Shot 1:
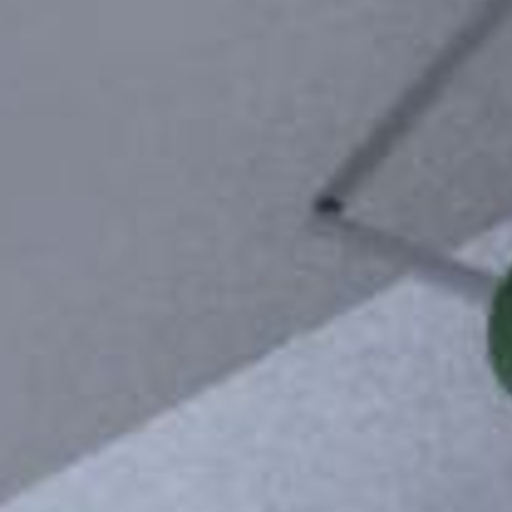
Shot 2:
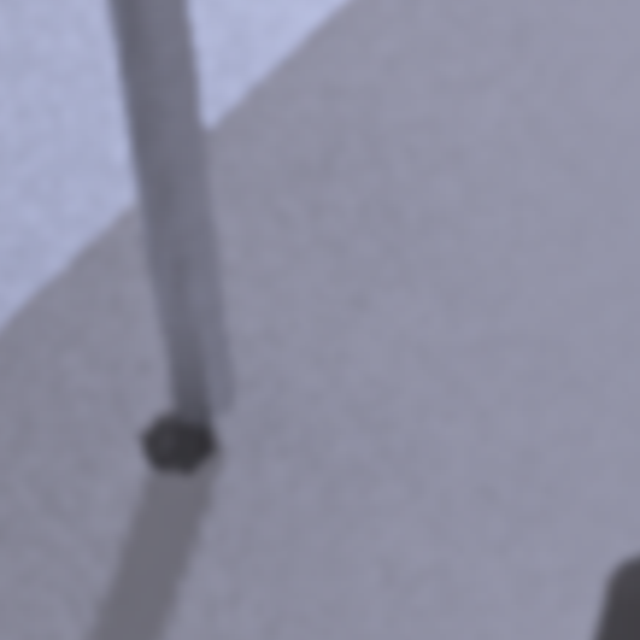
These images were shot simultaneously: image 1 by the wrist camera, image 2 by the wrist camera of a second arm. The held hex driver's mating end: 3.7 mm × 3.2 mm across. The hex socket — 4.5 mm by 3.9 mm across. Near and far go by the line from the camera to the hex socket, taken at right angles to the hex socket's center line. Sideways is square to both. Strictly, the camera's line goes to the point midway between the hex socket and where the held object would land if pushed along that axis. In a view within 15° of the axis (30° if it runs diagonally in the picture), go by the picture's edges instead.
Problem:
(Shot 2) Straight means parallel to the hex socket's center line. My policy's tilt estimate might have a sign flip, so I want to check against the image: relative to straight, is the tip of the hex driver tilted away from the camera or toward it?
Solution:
The tip is tilted away from the camera.

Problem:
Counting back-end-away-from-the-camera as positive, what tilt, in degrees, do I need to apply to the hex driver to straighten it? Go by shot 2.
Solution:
3 degrees

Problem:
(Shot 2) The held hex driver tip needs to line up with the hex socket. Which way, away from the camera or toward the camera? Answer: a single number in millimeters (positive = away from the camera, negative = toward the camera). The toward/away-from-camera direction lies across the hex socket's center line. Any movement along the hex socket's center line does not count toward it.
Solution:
-1

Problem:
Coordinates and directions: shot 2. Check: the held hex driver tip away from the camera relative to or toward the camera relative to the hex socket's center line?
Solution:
away

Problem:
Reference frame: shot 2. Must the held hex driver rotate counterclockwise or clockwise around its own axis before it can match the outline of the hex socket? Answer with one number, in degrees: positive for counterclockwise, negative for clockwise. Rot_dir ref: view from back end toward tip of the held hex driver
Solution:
+3

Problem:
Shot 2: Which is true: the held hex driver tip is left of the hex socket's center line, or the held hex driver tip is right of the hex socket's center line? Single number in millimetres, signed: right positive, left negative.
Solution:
+2
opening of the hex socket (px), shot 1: (329, 212)
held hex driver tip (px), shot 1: (317, 223)
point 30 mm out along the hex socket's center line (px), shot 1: (453, 277)
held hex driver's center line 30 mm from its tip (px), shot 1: (450, 276)
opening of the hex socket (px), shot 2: (177, 441)
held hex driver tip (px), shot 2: (202, 401)
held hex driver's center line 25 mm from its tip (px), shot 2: (165, 123)
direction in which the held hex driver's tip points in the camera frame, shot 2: [0.04, 0.52, 0.85]
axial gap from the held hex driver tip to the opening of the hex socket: 1 mm
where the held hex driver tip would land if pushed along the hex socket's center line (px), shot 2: (204, 415)
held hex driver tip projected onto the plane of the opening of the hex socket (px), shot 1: (313, 221)
